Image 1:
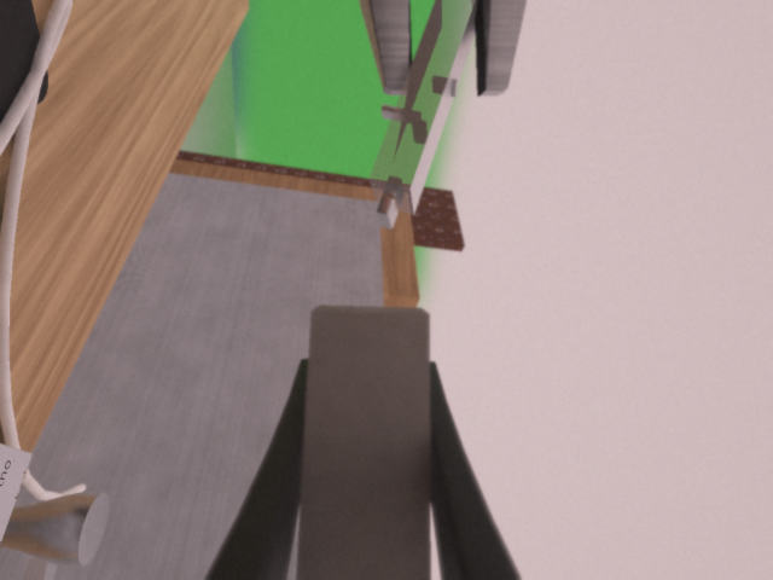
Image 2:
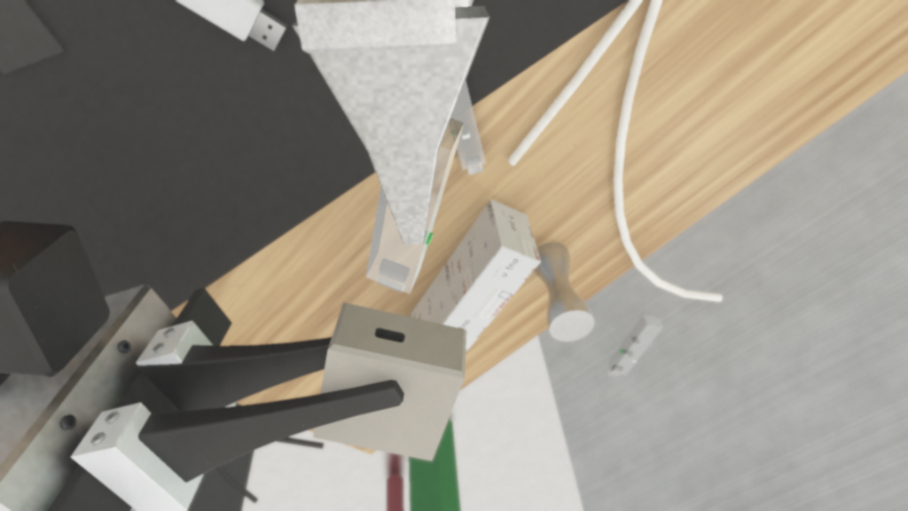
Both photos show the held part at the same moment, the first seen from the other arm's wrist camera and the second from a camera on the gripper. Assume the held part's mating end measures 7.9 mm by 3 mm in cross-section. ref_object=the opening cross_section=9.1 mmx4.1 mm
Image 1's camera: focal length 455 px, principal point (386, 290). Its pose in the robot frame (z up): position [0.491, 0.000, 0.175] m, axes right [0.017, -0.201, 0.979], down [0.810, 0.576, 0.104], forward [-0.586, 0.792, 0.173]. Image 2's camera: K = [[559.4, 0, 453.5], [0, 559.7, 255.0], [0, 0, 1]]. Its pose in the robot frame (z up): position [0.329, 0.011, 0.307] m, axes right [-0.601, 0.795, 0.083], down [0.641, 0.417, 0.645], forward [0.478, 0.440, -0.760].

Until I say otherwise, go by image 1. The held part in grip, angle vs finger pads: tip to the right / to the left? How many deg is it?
left, 23°
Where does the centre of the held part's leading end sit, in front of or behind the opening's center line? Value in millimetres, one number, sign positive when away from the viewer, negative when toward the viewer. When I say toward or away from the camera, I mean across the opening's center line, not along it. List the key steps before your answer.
Image 1: tip at (384, 221), opening at (373, 320)
Image 2: tip at (391, 284), opening at (389, 335)
Let g be the gap along the axis, d the offset away from image 1's camera, and s the offset to the right in image 1
s ≈ 1.9 mm
In image 1 it looks 21.7 mm out along the axis: 0.99 g - 0.16 d = 21.7
In image 2 it looks -3.3 mm across the axis (right is positive): 1.0 d + 0.01 s = -3.3
Solving: g = 21.4 mm, d = -3.3 mm
=> -3.3
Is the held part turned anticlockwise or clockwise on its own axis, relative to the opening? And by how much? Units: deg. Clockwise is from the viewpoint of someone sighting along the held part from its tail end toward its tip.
clockwise, 10°
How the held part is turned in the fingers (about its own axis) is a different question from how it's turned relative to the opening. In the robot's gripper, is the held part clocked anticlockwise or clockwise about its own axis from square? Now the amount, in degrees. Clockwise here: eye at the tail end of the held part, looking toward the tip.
clockwise, 14°
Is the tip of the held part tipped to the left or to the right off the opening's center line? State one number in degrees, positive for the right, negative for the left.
-17
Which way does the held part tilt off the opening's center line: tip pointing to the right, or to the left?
left
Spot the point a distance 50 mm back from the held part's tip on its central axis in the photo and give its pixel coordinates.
(449, 38)
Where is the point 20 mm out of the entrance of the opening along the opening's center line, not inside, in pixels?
(375, 232)
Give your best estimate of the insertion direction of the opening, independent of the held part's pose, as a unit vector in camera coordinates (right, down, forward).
[-0.02, 0.97, -0.23]
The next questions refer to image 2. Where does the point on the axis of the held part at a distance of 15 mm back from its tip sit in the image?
(398, 253)
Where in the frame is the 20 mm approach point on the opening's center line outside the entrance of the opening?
(402, 286)
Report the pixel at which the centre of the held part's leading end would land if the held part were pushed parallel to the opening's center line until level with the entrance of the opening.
(378, 336)
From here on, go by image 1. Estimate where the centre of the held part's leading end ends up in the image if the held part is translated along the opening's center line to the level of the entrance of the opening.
(382, 318)
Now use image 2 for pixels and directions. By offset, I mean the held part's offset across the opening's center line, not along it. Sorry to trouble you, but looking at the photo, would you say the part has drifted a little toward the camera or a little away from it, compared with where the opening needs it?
toward
